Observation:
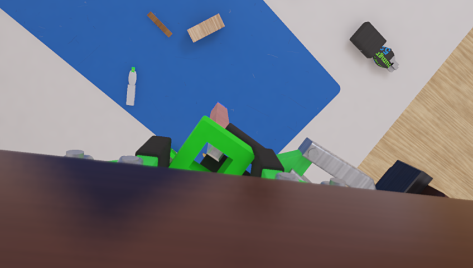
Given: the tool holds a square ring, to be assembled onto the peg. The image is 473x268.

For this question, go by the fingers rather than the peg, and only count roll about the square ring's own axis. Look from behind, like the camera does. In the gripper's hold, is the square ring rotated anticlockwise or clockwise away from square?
It's rotated clockwise by 29 degrees.
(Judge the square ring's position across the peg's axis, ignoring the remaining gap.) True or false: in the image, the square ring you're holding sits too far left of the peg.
True
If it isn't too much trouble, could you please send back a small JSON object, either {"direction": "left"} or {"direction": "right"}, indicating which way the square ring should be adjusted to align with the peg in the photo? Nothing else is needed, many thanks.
{"direction": "right"}
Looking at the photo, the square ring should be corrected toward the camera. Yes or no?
Yes
